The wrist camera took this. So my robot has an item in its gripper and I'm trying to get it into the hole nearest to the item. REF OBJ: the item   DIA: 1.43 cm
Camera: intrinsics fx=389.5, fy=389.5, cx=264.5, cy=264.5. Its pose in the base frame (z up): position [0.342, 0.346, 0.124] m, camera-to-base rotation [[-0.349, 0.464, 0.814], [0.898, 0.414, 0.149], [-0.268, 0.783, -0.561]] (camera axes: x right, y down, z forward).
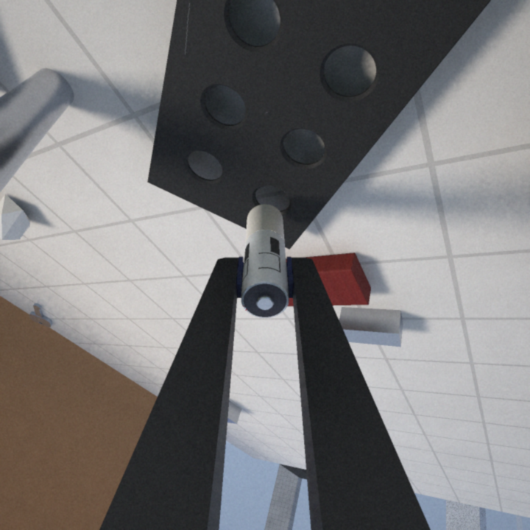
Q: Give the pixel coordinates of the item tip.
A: [265, 219]
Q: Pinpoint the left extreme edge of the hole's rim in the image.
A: [254, 194]
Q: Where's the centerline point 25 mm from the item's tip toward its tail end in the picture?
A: [265, 254]
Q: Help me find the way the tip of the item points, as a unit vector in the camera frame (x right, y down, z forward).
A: [0.00, -0.58, 0.82]
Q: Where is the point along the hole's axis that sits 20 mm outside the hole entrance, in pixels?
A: [258, 237]
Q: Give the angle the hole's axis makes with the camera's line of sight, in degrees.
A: 47
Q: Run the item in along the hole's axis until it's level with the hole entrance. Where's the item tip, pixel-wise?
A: [270, 204]
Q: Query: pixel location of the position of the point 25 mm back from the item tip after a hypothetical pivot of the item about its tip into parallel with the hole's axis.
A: [246, 269]
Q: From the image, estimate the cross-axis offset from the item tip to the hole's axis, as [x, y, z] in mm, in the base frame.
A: [-1.9, -0.4, 0.0]
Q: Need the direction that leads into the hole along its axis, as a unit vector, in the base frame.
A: [0.00, 0.00, -1.00]
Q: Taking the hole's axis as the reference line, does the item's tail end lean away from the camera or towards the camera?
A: towards
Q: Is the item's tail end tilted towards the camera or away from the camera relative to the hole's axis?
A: towards
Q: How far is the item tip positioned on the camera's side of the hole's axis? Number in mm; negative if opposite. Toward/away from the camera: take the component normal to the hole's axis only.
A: -2.0
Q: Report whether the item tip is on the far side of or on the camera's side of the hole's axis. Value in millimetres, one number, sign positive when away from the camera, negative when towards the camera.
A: 2.0
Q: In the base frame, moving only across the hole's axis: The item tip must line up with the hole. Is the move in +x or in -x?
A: -x
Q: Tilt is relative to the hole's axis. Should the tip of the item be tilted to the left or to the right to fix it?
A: The tip should be tilted to the right.
